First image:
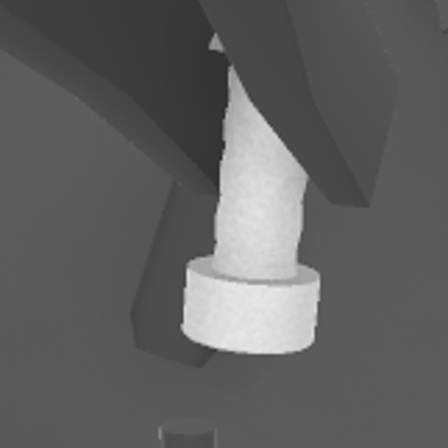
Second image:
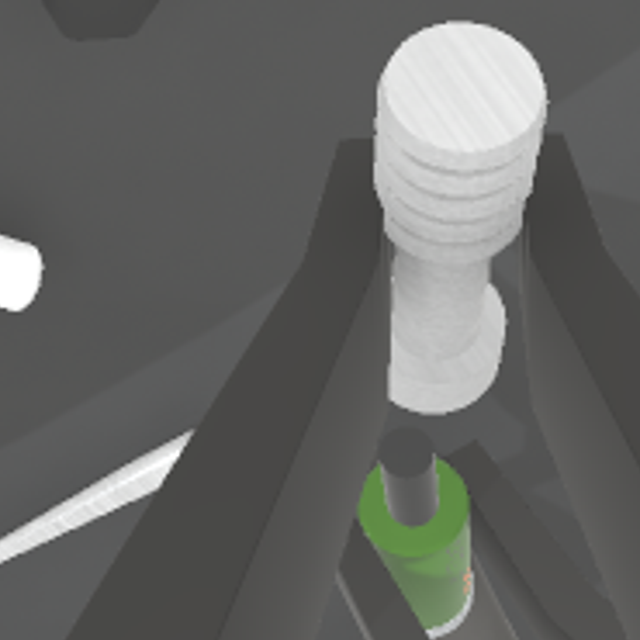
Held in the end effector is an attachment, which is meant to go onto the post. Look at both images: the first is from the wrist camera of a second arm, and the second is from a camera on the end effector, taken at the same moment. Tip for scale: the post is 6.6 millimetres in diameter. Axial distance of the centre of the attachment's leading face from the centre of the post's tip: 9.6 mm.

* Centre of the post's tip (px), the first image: [188, 426]
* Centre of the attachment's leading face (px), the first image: [247, 335]
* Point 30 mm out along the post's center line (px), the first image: [189, 171]
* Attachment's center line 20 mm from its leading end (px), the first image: [263, 171]
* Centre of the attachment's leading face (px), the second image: [431, 352]
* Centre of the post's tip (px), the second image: [406, 452]
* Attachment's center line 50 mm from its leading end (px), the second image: [462, 99]
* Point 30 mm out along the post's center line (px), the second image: [393, 338]
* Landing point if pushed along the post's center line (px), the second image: [433, 387]
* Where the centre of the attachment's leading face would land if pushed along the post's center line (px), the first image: [246, 412]
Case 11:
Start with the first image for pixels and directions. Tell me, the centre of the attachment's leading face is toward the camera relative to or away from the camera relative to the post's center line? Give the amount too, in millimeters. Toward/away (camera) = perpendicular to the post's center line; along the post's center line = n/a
Away, 6 mm
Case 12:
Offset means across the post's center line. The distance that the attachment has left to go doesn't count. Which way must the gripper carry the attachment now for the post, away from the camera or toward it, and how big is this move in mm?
Toward the camera, 6 mm.
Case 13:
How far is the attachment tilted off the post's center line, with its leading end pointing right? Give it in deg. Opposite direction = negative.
-4
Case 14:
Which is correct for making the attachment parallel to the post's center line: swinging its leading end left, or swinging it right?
Right
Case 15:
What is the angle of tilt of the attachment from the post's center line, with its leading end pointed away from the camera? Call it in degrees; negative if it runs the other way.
+2
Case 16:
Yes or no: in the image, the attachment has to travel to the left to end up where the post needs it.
Yes
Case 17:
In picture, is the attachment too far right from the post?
Yes
